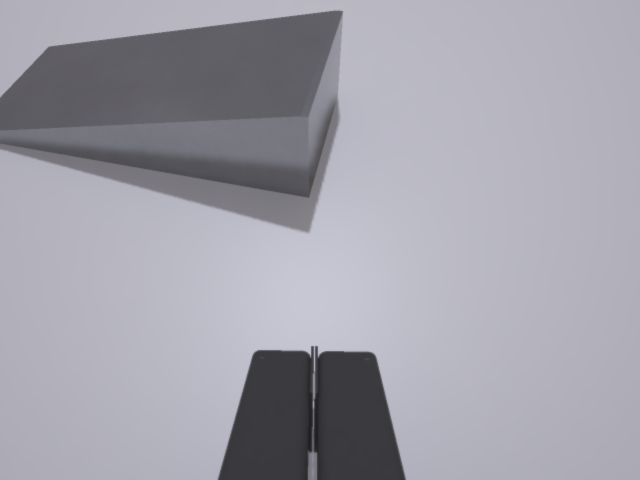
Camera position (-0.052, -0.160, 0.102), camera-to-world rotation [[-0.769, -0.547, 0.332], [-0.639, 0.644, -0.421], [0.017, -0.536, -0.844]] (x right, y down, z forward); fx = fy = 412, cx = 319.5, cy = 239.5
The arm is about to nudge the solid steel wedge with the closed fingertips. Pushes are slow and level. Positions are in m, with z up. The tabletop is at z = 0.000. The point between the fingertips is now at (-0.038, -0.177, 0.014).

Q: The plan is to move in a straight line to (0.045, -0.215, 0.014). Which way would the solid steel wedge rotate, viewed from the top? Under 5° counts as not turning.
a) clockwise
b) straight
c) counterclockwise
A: b

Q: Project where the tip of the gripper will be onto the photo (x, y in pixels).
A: (190, 106)

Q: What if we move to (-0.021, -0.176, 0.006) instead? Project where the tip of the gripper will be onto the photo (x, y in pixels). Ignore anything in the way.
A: (256, 342)

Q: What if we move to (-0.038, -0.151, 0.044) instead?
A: (174, 478)

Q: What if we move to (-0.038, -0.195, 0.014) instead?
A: (366, 312)

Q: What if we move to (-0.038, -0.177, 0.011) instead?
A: (314, 377)
